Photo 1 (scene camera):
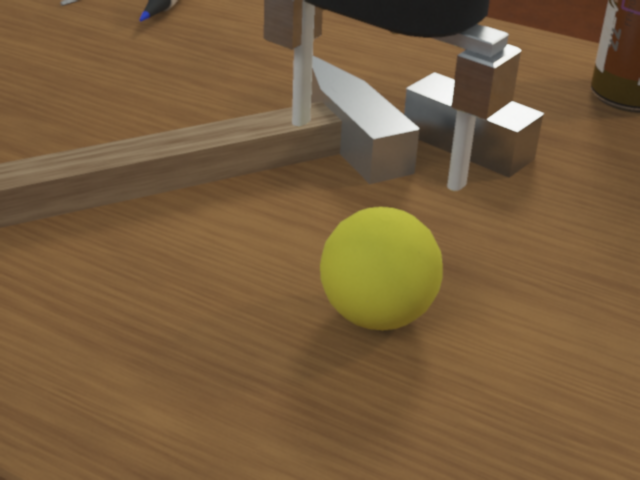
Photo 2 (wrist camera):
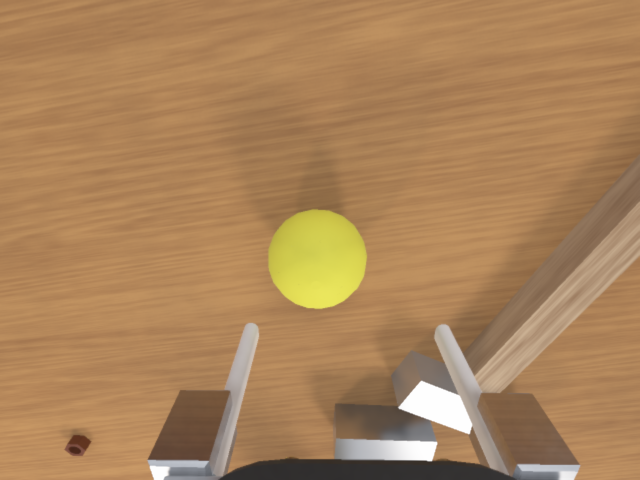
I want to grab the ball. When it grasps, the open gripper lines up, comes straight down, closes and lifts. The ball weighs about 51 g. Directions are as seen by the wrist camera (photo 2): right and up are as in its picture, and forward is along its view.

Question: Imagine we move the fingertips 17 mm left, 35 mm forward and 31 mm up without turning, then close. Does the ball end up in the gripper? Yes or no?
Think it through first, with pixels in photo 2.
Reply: Open fingertips: [239, 254] and [380, 255]
Their height above the table: 32 mm
Way in: clear.
The fingers overlap it by 22 mm from their tips.
Width at the pads: 52 mm
Once gripped, the pads press on it about 15° from head-on.
Weight: about 51 g
Center of mass: [317, 258], 5 mm horizontally from the middle of where it's gripped
The pads can hold that.
Answer: Yes

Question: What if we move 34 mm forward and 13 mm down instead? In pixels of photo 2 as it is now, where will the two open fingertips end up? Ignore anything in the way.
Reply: [270, 336] and [412, 337]

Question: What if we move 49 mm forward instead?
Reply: [274, 307] and [405, 307]

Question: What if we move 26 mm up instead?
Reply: [259, 270] and [433, 271]
